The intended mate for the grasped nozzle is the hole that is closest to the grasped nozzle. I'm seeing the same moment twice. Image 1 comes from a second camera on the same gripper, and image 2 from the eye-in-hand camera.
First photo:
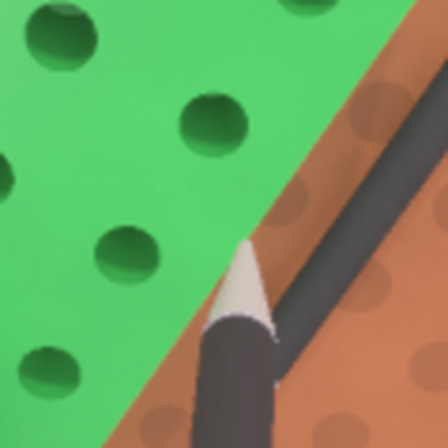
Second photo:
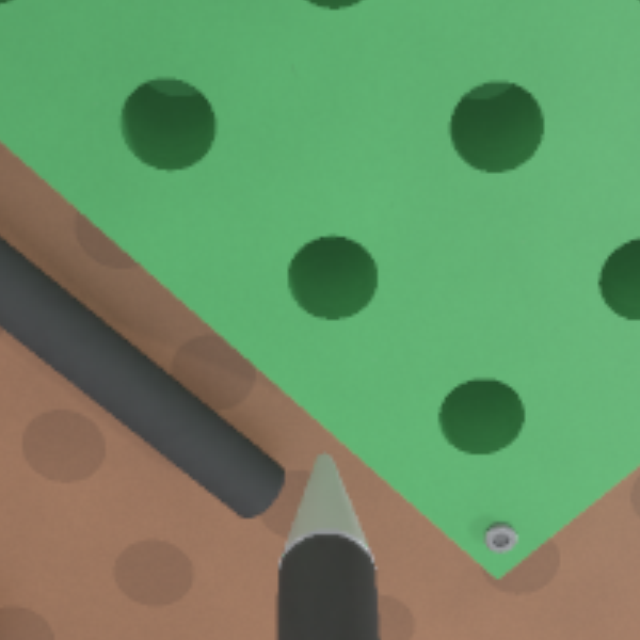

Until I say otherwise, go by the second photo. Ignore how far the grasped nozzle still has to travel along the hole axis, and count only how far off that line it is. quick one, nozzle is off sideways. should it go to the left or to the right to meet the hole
to the right

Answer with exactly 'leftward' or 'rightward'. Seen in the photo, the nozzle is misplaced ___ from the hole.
leftward

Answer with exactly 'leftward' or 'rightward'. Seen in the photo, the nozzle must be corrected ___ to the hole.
rightward

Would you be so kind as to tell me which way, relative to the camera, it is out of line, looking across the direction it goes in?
Away from the camera

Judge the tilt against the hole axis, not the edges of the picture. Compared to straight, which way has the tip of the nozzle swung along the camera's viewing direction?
Away from the camera

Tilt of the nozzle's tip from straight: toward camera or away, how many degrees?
Away, 4°
